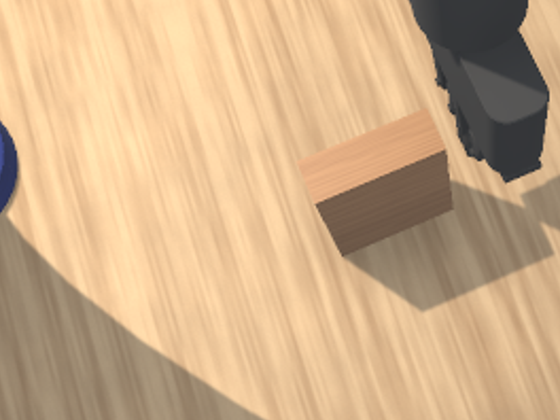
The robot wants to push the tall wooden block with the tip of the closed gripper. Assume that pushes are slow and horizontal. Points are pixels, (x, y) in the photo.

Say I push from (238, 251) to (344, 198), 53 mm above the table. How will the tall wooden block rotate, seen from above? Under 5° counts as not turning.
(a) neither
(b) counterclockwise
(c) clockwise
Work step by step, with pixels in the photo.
In the photo, it goes mostly right.
The center of mass is at (381, 187). Projected to the push's height, it's at (379, 181).
The push's line passes through the center of mass.
Pushing right, through the center of mass, slides it with almost no turn.
Answer: a
